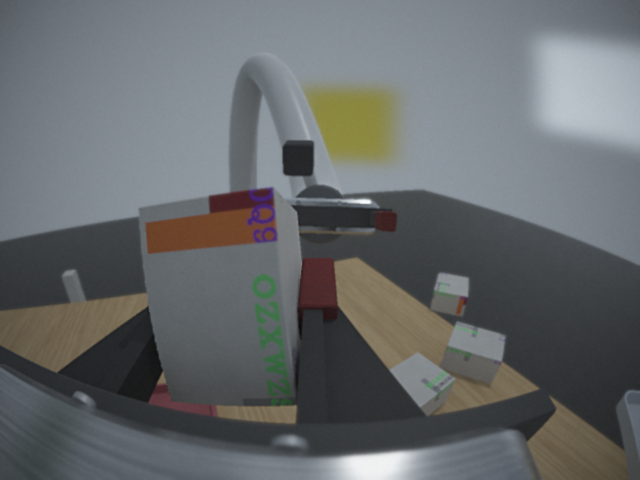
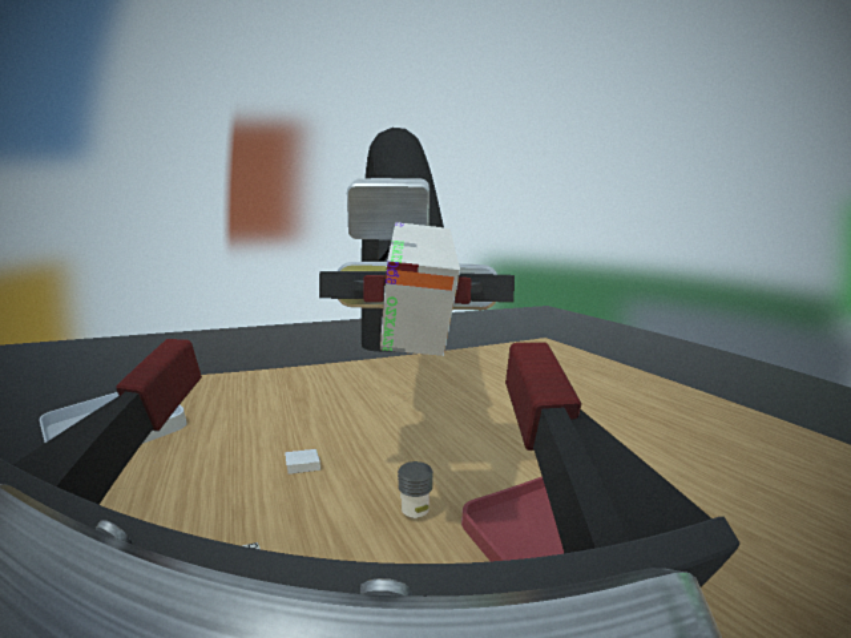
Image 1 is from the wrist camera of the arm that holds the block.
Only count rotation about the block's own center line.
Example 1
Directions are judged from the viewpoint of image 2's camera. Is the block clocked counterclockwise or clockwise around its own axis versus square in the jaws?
Clockwise
